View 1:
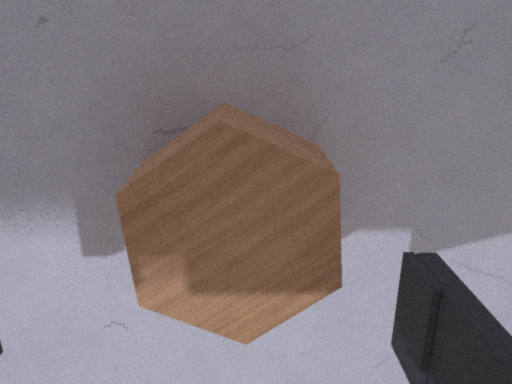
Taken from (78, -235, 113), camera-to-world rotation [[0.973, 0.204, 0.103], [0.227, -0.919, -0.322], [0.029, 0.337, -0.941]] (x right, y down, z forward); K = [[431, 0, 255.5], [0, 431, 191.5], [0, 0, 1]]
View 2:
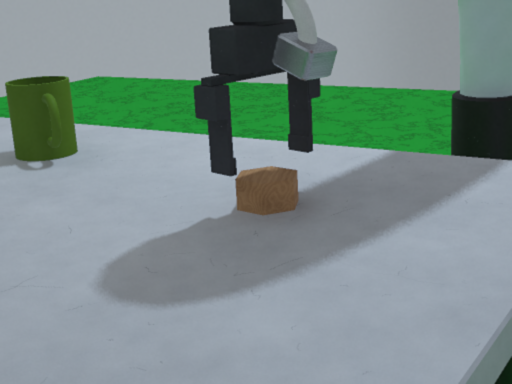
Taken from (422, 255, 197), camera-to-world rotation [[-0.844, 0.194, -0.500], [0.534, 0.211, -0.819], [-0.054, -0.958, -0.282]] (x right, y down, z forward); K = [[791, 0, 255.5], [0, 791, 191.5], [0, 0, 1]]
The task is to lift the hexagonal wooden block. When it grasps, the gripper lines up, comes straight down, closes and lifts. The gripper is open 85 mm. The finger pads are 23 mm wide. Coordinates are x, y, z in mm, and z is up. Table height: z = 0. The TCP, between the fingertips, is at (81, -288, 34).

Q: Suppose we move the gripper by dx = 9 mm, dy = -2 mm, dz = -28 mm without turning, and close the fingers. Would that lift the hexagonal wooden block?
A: Yes.

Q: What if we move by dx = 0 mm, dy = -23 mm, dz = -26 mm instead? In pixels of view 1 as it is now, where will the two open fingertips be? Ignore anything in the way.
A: (40, 319) and (339, 314)

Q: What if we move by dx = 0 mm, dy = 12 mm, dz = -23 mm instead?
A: (45, 211) and (380, 208)
